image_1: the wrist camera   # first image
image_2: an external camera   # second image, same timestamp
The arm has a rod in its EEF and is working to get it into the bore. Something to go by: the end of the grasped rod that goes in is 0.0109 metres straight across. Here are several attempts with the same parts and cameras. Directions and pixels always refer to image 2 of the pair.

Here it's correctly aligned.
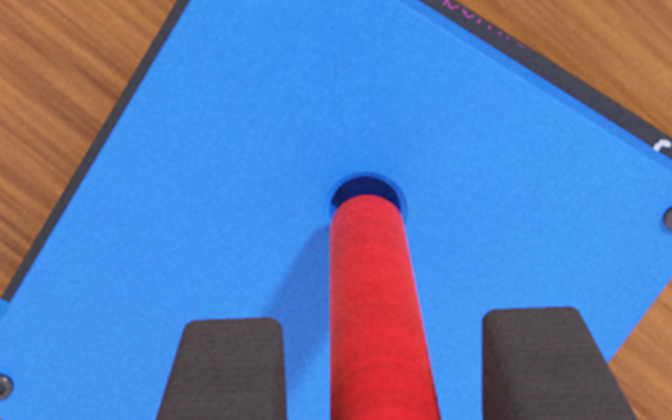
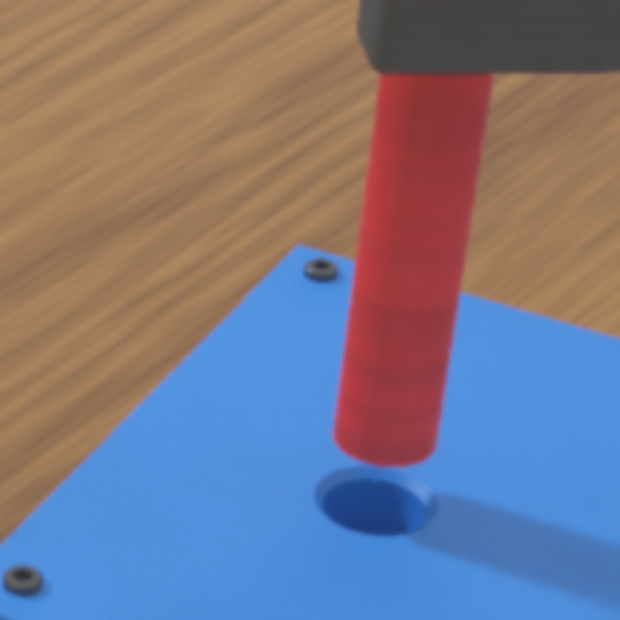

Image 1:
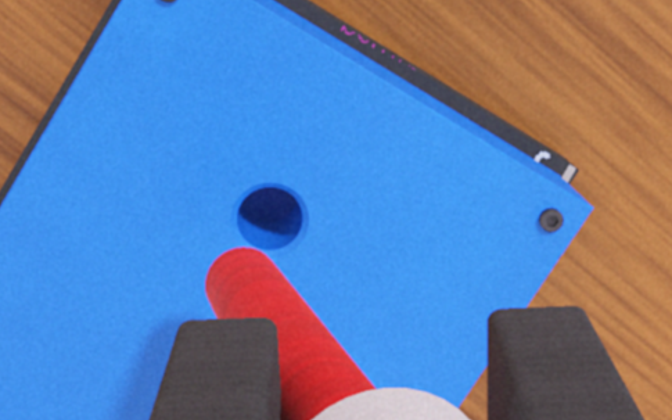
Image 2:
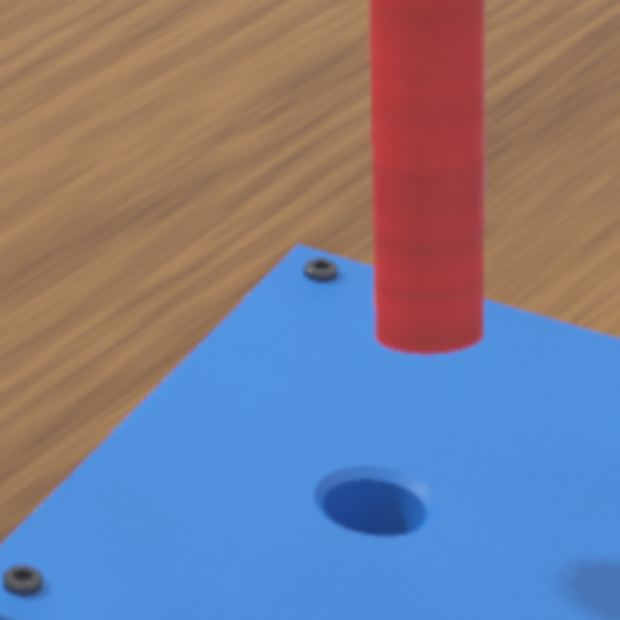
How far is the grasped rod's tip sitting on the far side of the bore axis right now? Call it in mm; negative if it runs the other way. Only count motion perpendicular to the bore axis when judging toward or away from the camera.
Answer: -3.7
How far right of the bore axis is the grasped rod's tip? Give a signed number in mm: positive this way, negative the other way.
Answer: 3.0
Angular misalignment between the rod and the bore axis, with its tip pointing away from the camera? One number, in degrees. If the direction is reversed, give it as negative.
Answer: -9
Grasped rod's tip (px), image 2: (429, 334)
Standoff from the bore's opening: 23.6 mm

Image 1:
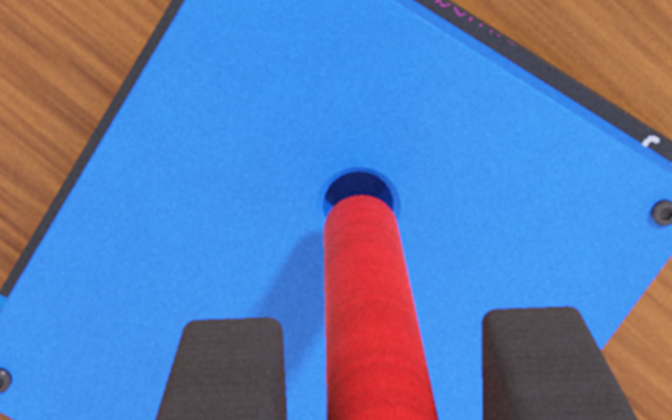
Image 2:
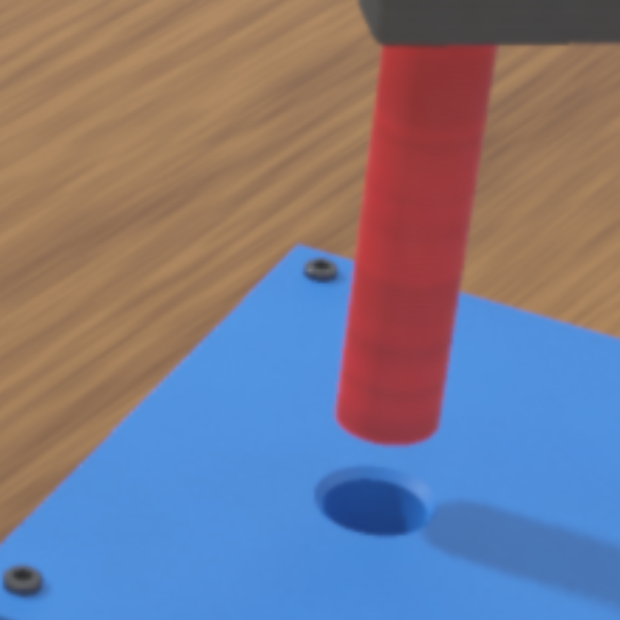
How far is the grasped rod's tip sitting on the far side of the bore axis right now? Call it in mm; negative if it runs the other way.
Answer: 0.0
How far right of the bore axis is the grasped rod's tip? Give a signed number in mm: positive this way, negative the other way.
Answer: 0.0
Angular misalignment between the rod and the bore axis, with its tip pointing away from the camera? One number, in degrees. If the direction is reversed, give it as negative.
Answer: 0
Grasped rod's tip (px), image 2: (387, 417)
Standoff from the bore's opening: 10.7 mm
